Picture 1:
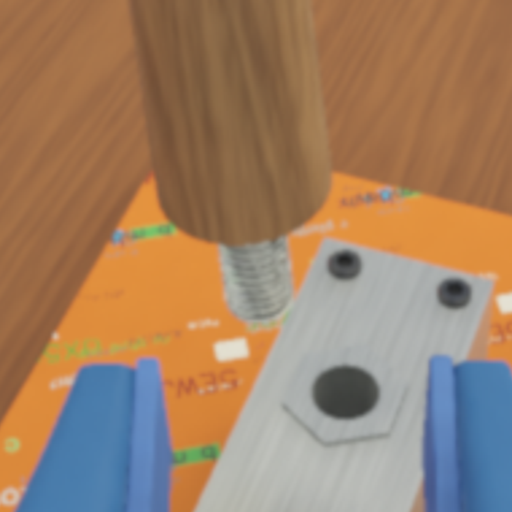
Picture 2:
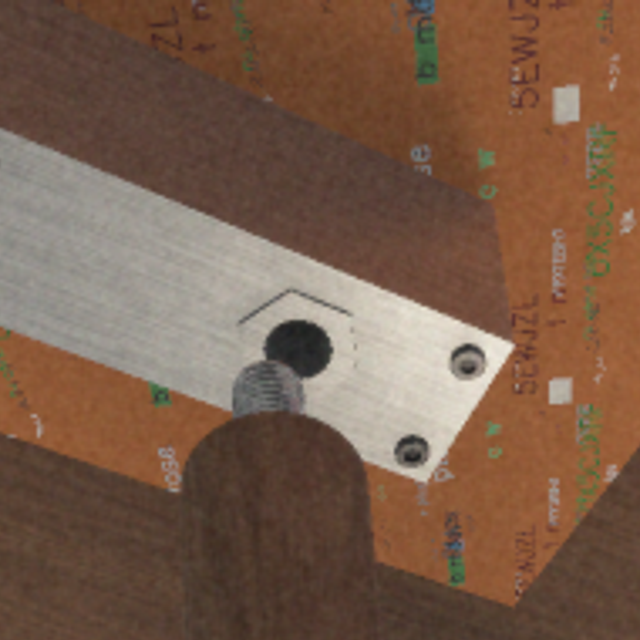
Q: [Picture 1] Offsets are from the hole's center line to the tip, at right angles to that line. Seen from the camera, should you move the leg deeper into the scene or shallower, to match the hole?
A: Deeper
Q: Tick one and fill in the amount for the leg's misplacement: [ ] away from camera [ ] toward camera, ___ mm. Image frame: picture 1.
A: Toward camera, 4.5 mm
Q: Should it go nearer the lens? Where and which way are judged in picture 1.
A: No
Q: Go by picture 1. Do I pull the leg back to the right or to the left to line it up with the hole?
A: right
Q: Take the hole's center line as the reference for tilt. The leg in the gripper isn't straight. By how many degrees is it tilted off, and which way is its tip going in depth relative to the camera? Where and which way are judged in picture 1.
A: 3°, tip toward the camera
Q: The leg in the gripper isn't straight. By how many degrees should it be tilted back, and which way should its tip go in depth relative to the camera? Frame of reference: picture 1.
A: 3°, tip away from the camera
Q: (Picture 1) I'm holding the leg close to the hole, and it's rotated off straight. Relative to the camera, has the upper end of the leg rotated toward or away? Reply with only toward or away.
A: away
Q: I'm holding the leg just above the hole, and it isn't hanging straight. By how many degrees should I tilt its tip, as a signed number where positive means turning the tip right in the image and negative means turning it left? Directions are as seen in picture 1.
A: -4°
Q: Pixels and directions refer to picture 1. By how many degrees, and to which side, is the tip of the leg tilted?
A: 4° to the right
